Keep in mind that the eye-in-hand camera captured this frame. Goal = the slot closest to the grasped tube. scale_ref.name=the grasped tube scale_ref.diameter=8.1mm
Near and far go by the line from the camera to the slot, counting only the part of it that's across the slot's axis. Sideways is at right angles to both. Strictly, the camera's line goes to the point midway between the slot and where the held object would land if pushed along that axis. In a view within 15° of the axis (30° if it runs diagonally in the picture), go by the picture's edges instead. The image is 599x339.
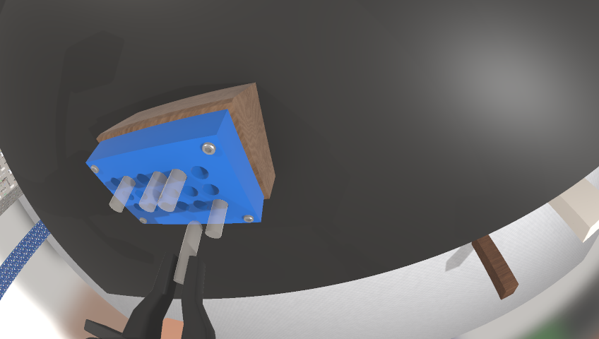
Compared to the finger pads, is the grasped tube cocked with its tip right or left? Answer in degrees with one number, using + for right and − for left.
0
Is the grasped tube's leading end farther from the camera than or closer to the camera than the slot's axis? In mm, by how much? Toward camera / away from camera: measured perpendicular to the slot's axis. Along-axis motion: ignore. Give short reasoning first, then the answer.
Tip at (196, 221), slot at (200, 205)
Gap along the axis ≈ 10.9 mm
Pushed straight in, it lands at (201, 204)
Its miss has a component of 0.7 px closer to the camera
Scale that way ≈ 0.93 px/mm
Offset = 0.7 / 0.93 = 0.8 mm
Answer: 0.8 mm closer
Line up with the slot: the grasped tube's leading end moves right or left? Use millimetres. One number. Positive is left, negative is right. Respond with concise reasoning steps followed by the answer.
Tip at (196, 221), slot at (200, 205)
Gap along the axis ≈ 10.9 mm
Pushed straight in, it lands at (201, 204)
Its miss has a component of 0.7 px right
Scale that way ≈ 1.8 px/mm
Offset = 0.7 / 1.8 = 0.4 mm
Answer: 0.4
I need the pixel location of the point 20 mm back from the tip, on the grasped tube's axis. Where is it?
(187, 256)
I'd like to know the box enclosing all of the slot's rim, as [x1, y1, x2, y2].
[193, 200, 208, 209]
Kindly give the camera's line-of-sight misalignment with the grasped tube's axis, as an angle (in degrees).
63
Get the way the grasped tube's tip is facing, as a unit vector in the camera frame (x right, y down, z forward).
[0.01, -0.73, 0.69]
